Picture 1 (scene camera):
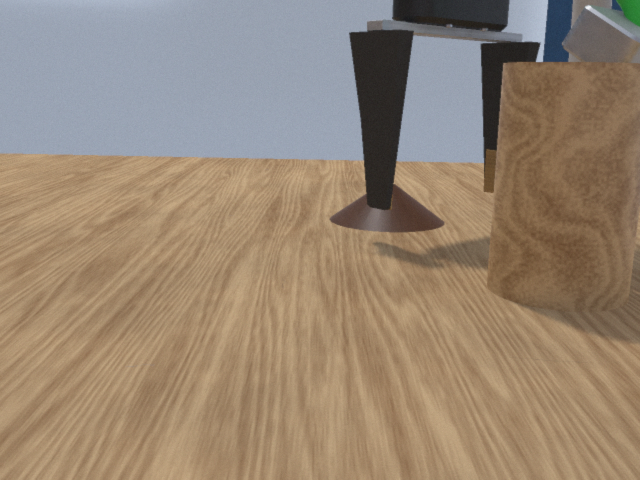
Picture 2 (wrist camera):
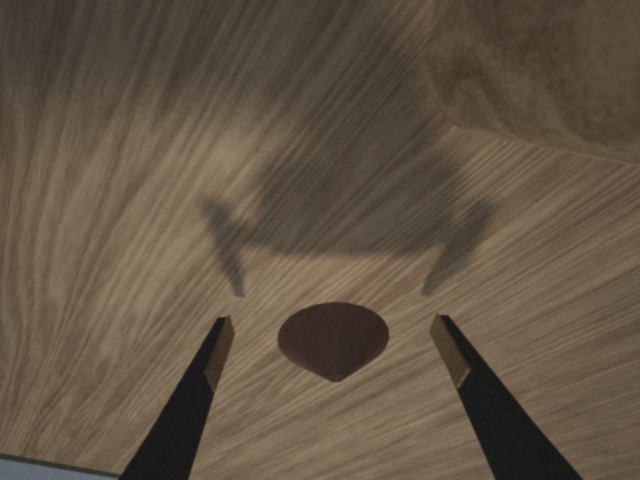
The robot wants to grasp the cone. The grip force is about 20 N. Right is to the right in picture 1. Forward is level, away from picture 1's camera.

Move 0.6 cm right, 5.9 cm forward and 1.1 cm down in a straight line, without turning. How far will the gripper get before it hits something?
About 4.3 cm
